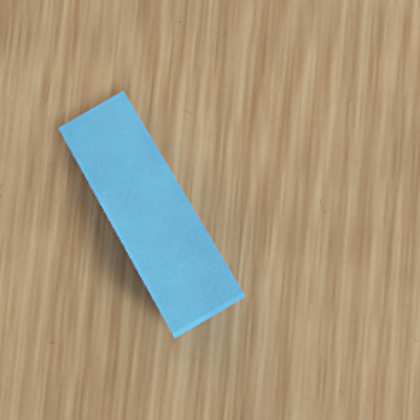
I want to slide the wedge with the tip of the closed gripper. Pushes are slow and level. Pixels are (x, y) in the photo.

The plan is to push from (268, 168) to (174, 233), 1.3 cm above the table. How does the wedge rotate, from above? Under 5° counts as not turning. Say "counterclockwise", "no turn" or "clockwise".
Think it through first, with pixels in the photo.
In the photo, it goes mostly left.
The center of mass is at (165, 239).
The push's line passes through the center of mass.
Pushing left, through the center of mass, slides it with almost no turn.
Answer: no turn
